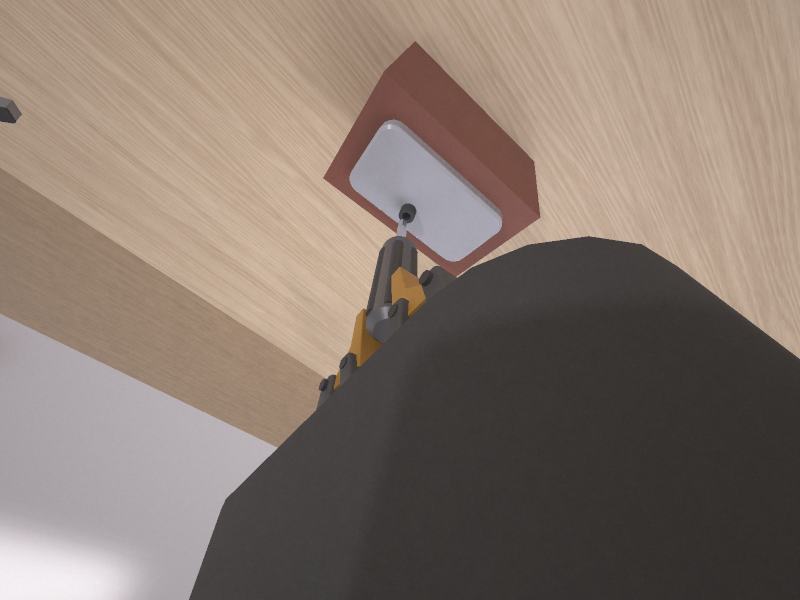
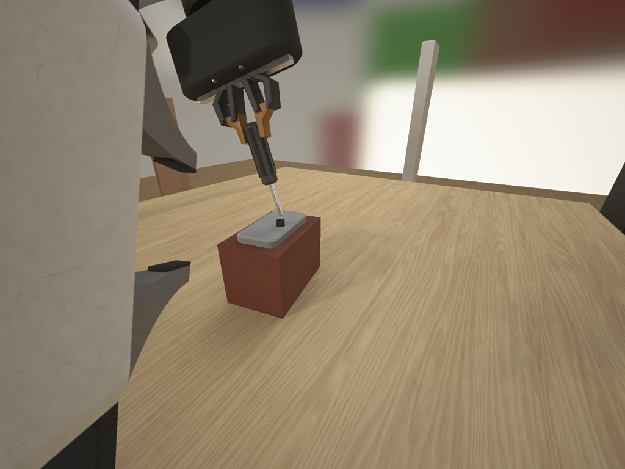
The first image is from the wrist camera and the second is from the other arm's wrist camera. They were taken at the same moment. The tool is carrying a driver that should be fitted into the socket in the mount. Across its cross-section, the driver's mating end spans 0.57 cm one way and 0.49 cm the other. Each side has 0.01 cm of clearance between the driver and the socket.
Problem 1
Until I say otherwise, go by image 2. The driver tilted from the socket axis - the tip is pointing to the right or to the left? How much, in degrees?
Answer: 14° right

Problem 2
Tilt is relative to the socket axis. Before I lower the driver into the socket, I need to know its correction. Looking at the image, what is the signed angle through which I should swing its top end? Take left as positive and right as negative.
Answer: -14°

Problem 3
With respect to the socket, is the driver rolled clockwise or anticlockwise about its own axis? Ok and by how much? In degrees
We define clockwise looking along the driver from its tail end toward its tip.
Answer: Hard to tell from this view: probably between 15° clockwise and 16° anticlockwise. A closer look or another angle would help.

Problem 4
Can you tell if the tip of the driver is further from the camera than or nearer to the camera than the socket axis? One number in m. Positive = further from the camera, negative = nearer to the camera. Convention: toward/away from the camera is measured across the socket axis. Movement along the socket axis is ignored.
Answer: -0.0009

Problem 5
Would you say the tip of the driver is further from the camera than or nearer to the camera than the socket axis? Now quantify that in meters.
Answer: 0.0009 m nearer

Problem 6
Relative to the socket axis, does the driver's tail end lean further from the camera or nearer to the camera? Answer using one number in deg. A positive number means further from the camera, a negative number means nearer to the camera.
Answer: 9

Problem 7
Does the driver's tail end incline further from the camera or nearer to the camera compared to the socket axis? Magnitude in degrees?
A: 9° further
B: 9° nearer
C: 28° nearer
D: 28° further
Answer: A

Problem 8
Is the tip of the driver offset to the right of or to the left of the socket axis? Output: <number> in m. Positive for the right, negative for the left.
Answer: 0.0009

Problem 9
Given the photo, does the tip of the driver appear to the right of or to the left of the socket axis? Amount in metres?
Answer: 0.0009 m right
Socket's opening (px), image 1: (406, 216)
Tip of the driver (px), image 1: (402, 222)
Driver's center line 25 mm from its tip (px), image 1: (400, 239)
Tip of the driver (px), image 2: (280, 215)
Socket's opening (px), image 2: (280, 220)
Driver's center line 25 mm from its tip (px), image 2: (274, 194)
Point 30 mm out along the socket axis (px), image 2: (278, 195)
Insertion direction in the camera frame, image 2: [0.00, 0.90, 0.43]
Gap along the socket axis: 0.0063 m
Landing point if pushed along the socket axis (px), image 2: (281, 220)
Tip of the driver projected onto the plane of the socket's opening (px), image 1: (404, 217)

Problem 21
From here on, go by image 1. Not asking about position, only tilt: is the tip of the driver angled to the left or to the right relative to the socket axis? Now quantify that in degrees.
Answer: 6° left

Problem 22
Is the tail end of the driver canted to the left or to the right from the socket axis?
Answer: Right
